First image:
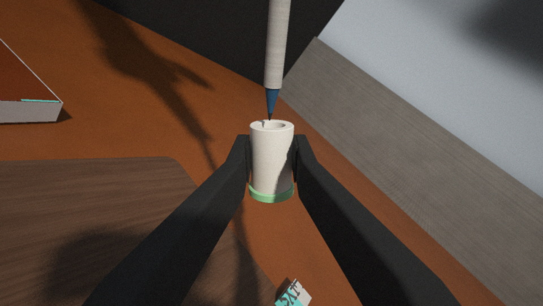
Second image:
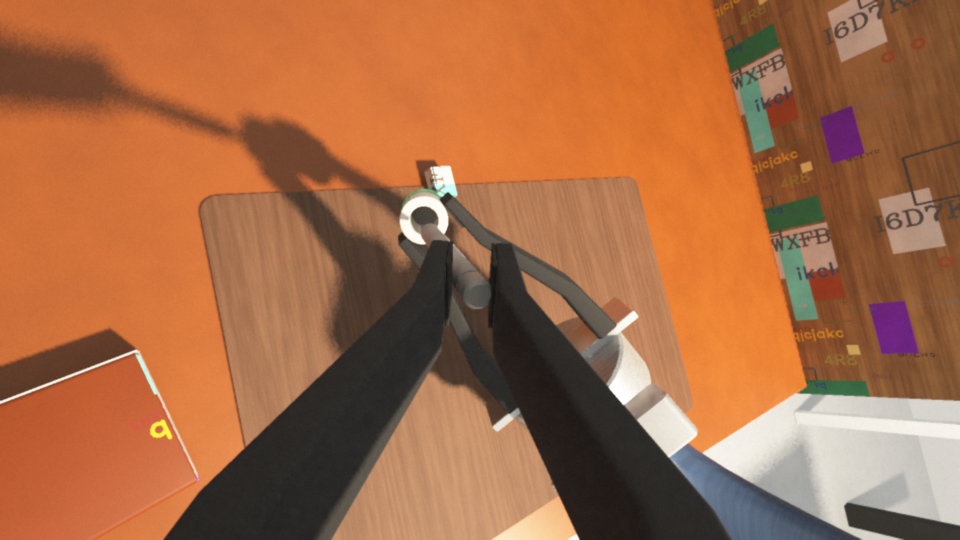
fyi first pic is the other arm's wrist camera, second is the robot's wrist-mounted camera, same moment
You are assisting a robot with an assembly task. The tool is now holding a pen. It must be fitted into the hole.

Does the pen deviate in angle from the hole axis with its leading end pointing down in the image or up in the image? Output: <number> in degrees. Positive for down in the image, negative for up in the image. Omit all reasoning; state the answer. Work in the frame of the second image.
-4

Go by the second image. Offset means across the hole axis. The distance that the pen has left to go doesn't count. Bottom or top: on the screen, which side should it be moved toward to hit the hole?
top

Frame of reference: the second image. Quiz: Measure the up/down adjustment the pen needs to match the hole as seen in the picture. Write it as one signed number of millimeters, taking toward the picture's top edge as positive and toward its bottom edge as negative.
+2 mm

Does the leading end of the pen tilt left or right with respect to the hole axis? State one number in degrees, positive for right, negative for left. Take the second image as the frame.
-10

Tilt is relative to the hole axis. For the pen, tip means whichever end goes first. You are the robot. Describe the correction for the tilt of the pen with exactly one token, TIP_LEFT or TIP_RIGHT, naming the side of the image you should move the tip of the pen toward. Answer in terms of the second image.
TIP_RIGHT
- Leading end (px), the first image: (269, 120)
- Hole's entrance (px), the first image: (271, 124)
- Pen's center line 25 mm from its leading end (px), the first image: (273, 70)
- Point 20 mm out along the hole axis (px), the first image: (272, 85)
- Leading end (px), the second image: (423, 225)
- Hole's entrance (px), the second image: (423, 220)
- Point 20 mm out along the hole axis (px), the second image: (423, 226)
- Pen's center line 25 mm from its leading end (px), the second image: (433, 237)
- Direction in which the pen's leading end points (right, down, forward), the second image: [-0.28, -0.30, 0.91]
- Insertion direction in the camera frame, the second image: [-0.11, -0.23, 0.97]
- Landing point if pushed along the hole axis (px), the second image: (423, 224)
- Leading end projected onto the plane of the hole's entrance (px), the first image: (269, 125)

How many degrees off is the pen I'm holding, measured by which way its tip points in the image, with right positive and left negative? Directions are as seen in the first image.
-5°

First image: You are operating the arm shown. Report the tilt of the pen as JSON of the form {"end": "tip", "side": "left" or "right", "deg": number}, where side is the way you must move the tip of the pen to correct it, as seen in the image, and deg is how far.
{"end": "tip", "side": "right", "deg": 5}
